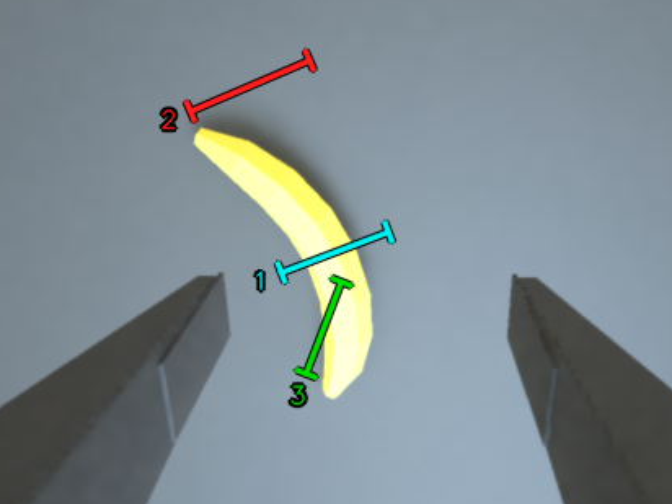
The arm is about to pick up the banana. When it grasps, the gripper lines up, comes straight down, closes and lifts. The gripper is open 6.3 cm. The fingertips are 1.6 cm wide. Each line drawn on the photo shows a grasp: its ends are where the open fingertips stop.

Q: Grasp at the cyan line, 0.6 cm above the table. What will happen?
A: It's held firmly, and lifts cleanly.
